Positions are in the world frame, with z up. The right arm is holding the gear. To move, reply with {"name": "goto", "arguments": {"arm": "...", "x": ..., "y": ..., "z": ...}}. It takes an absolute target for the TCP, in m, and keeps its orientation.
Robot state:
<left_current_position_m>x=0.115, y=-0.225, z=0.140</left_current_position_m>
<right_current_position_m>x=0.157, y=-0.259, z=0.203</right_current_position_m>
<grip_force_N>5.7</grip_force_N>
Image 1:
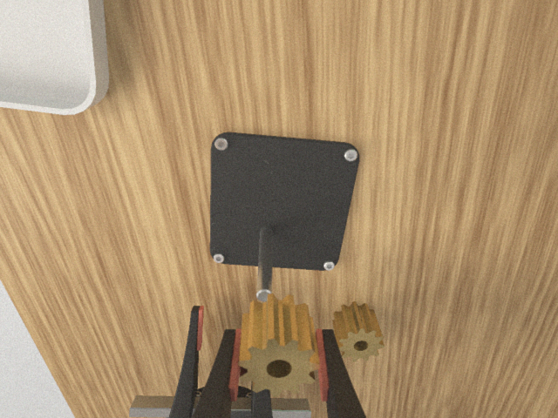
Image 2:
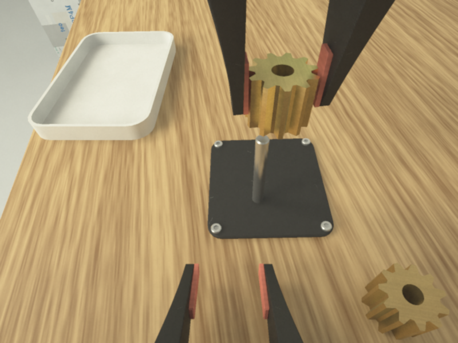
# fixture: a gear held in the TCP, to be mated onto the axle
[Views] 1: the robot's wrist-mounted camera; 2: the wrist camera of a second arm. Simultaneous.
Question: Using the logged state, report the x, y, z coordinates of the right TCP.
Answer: x=0.157, y=-0.259, z=0.203

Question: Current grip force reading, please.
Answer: 5.7 N

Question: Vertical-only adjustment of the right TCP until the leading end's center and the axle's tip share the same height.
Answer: {"name": "goto", "arguments": {"arm": "right", "x": 0.157, "y": -0.259, "z": 0.189}}
